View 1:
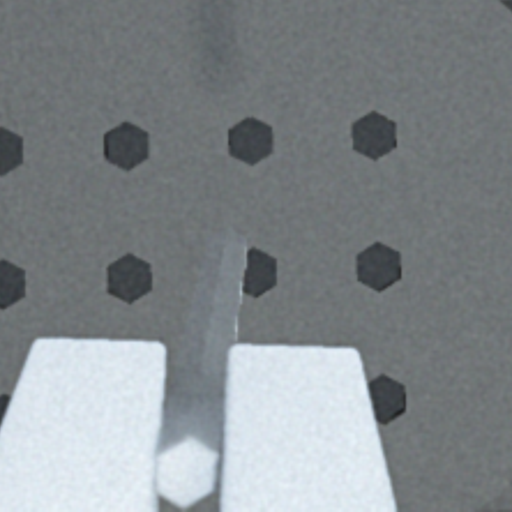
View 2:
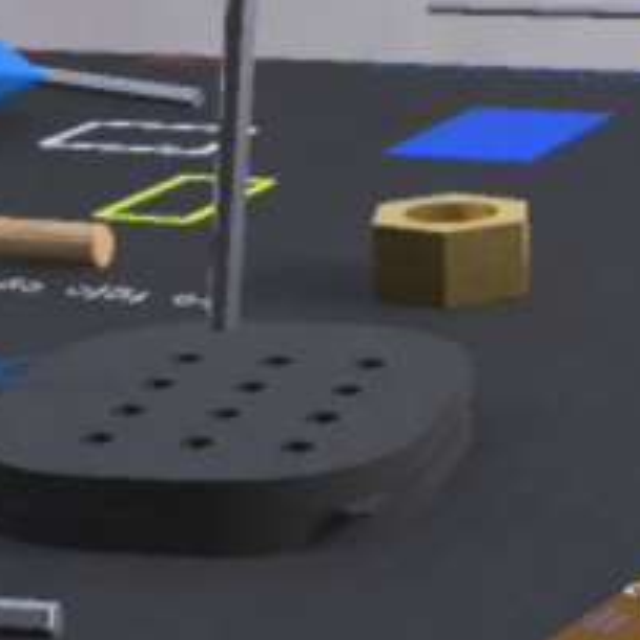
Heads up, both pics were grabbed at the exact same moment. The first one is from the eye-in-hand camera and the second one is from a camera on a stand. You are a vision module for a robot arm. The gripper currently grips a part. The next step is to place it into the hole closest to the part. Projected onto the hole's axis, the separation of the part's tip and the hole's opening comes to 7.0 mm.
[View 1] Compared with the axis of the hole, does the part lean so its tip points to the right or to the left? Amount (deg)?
0°
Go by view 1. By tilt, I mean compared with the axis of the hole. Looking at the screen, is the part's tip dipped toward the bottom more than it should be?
No
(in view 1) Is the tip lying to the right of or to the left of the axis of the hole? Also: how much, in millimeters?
Left, 2.0 mm
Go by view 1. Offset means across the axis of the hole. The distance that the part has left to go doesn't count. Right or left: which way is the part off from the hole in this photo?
It's off to the left.
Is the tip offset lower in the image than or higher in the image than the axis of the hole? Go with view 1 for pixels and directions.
Higher
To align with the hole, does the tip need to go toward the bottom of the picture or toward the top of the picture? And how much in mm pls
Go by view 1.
Down, 2.1 mm
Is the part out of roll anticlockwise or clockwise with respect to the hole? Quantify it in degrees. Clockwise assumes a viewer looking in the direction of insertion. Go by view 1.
Clockwise, 5°
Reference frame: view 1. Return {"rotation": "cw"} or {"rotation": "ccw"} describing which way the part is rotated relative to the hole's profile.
{"rotation": "cw"}
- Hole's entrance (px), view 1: [254, 272]
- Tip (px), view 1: [227, 249]
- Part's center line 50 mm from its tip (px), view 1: [203, 375]
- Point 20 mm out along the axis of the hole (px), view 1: [249, 283]
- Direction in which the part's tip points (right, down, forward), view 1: [-0.09, 0.02, 1.00]
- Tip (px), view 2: [222, 327]
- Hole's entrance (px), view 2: [250, 386]
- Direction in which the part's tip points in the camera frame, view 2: [-0.06, 0.95, 0.29]
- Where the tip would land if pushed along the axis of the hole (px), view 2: [225, 391]
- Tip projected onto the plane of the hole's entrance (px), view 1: [229, 246]
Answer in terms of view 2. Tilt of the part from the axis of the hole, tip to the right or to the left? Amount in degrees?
Left, 6°
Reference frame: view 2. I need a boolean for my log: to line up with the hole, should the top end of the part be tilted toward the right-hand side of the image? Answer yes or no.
no
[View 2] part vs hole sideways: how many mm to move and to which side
2.6 mm, right
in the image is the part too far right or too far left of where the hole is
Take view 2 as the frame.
too far left
